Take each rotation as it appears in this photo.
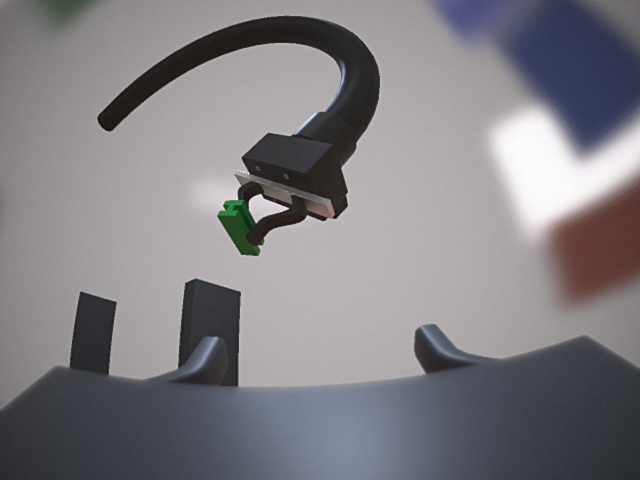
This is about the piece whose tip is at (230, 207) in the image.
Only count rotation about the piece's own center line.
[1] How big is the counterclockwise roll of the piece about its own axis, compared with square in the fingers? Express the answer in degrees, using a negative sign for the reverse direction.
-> 24
